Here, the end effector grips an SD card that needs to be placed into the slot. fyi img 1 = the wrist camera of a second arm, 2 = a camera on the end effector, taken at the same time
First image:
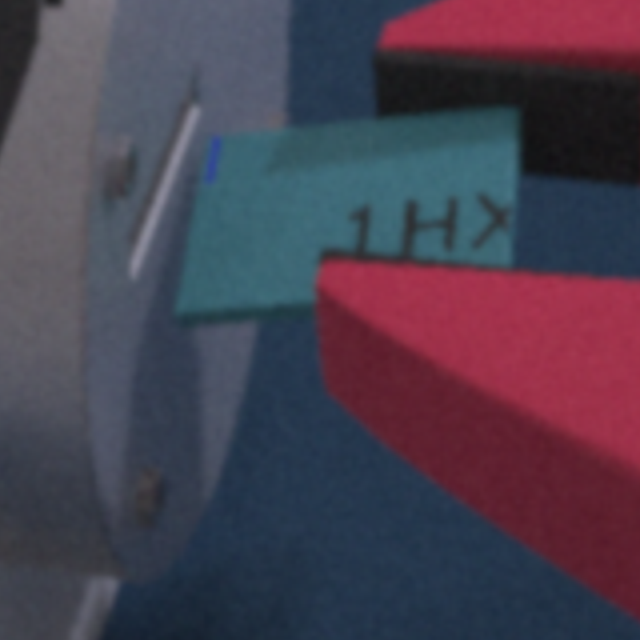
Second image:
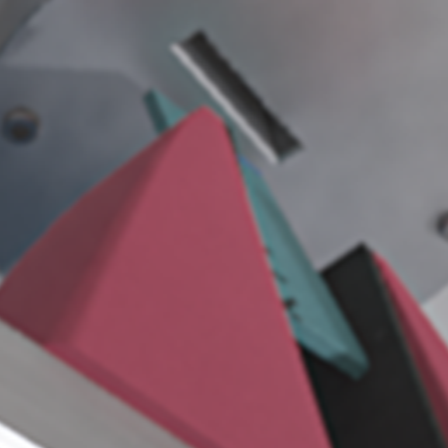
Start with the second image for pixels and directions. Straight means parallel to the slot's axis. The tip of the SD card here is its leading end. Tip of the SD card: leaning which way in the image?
Left

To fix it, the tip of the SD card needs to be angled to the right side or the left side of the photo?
It needs to be angled to the right side.

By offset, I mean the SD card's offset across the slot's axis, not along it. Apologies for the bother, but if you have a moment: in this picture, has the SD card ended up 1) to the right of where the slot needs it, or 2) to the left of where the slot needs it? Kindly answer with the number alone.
2

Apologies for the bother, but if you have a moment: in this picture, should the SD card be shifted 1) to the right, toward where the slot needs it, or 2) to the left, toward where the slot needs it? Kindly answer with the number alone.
1

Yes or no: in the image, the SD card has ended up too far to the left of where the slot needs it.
Yes

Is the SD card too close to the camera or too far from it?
Too far

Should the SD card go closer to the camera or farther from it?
Closer

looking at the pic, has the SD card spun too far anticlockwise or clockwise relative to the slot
anticlockwise
